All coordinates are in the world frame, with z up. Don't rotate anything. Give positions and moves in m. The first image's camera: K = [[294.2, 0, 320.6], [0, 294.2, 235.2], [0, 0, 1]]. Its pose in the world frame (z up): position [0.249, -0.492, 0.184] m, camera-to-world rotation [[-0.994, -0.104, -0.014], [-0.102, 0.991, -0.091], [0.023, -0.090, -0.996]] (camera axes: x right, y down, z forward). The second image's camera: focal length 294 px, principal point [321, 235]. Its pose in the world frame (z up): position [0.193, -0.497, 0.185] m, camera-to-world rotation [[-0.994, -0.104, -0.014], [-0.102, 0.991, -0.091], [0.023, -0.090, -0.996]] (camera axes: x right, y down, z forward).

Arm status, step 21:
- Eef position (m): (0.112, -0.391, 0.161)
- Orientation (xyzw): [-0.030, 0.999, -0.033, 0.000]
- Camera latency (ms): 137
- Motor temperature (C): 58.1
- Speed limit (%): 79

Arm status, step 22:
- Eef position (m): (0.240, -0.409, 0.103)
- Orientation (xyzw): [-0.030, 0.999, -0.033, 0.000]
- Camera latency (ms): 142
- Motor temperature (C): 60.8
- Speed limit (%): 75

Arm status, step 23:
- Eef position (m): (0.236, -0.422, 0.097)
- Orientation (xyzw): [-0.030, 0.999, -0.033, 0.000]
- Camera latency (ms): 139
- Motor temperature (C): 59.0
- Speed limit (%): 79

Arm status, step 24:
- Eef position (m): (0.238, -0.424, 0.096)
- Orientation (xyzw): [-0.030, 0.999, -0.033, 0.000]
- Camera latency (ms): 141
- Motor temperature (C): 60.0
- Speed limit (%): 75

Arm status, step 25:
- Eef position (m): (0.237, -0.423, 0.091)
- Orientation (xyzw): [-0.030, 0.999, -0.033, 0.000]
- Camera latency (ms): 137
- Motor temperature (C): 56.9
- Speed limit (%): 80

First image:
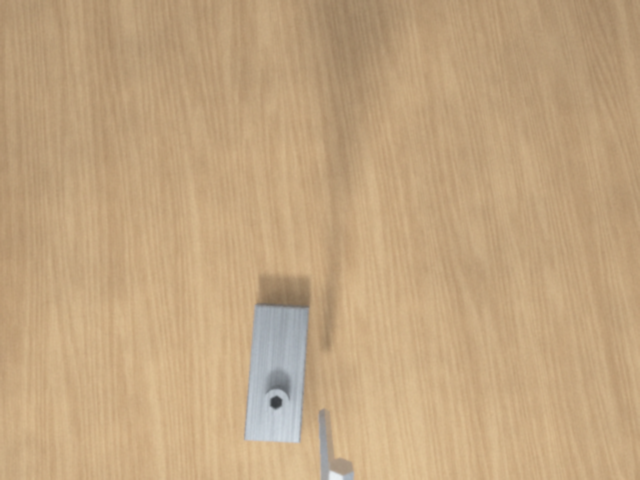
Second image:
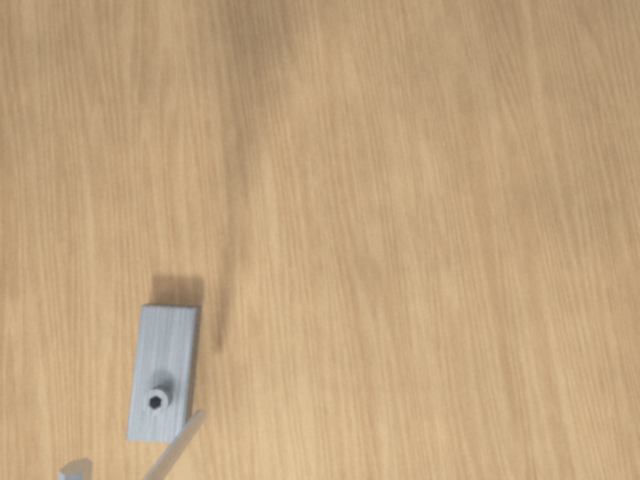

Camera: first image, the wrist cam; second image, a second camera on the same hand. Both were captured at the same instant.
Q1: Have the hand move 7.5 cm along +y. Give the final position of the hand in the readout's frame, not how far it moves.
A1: (0.237, -0.348, 0.091)
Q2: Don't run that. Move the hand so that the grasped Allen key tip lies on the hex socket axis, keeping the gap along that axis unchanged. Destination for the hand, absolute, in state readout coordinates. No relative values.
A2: (0.260, -0.425, 0.091)
